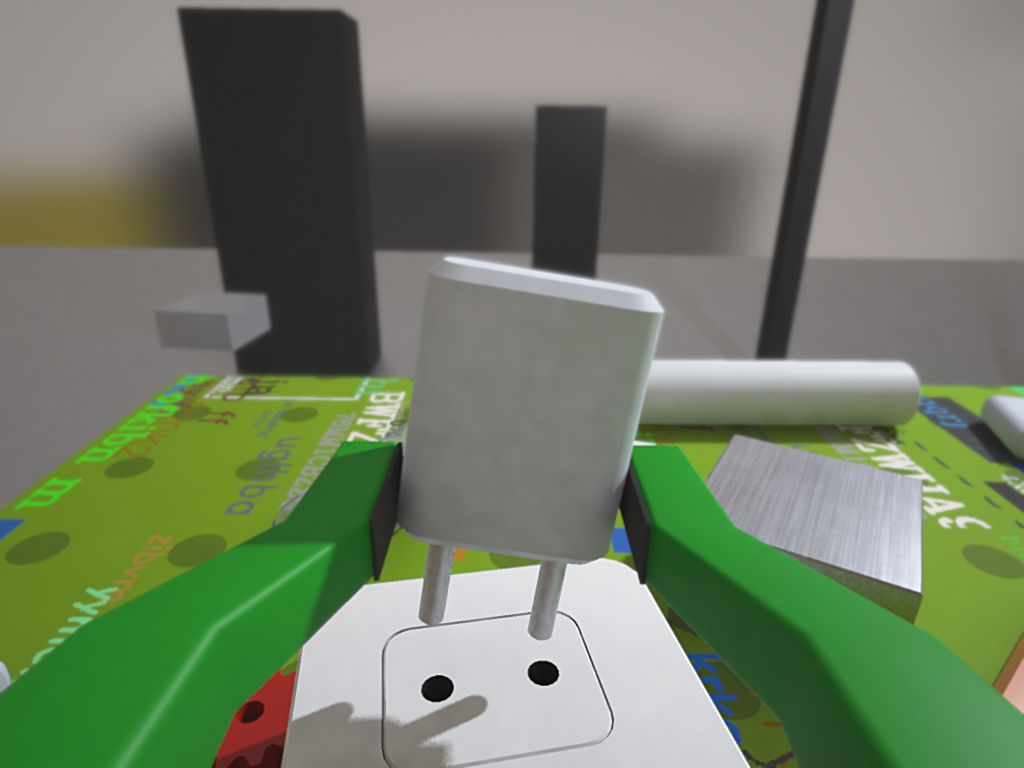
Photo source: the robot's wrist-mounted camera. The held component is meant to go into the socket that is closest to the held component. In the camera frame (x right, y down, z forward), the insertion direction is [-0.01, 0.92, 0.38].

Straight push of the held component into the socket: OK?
No. Tilt the held component's rear end 9° left and 7° toward the camera, pivoting on its tip. Roll it 11° counterclockwise, as seen from its rear end. Shift the held component 1.0 mm right and 1.4 mm toward the camera. Then slide it straight in.
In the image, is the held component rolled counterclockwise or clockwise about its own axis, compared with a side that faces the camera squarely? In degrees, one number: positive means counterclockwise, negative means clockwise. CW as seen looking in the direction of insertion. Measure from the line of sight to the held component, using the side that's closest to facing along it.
4
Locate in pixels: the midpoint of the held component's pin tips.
[485, 626]
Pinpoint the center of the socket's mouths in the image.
[491, 680]
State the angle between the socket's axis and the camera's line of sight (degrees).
42°
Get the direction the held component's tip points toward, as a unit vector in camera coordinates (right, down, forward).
[-0.16, 0.95, 0.26]
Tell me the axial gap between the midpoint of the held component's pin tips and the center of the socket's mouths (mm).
11.0 mm
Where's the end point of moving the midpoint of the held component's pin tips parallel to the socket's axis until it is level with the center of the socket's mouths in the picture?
[485, 674]
